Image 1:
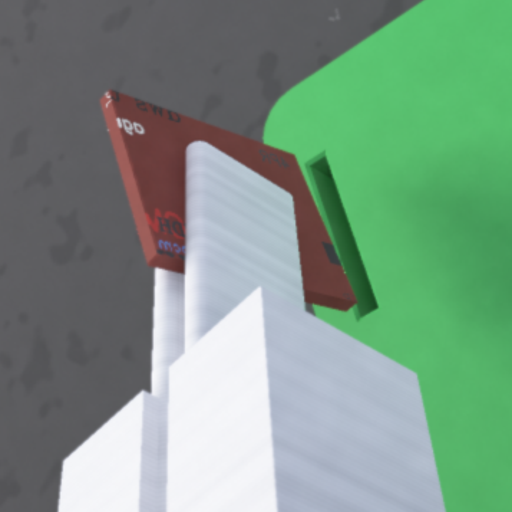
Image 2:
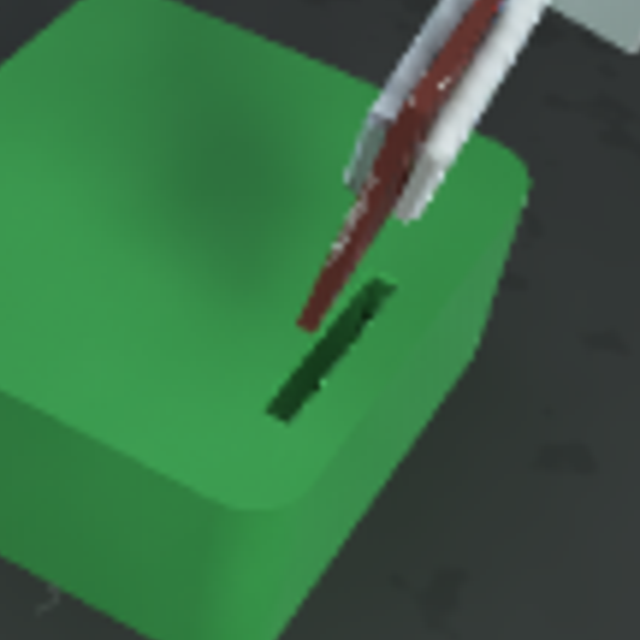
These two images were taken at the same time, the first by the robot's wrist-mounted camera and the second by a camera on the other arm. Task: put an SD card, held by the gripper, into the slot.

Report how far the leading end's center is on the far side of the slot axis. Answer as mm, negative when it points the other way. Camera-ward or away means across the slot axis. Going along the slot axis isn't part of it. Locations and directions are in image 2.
3.7
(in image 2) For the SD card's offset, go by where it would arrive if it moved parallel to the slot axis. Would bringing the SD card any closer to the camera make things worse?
No
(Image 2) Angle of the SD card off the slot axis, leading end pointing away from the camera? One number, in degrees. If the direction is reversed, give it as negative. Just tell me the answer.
3.0
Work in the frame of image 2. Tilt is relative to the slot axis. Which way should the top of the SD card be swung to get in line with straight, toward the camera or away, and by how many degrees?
Away from the camera, 3.0°
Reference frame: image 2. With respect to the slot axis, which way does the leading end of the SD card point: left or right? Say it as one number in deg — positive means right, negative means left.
-9.6
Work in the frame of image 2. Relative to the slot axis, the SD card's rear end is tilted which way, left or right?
right
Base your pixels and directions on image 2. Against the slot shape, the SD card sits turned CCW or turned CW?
CCW
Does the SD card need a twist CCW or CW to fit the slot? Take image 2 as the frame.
It needs a 4.8° twist CW.
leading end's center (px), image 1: (320, 229)
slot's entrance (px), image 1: (340, 231)
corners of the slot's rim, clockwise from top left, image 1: (307, 164), (323, 154), (377, 307), (358, 317)
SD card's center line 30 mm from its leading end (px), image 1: (140, 176)
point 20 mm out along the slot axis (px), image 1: (255, 185)
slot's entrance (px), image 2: (332, 342)
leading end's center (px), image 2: (349, 259)
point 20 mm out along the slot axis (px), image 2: (364, 204)
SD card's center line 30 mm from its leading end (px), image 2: (453, 54)
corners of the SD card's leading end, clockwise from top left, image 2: (383, 189), (400, 199), (312, 336), (294, 326)
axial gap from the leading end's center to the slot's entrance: 8.9 mm
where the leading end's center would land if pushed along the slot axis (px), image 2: (336, 318)
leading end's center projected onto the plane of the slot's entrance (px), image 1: (356, 248)
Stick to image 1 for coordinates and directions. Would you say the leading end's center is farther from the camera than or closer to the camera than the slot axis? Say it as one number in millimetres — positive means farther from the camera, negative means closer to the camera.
-3.6
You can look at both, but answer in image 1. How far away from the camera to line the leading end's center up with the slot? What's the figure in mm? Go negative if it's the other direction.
3.6
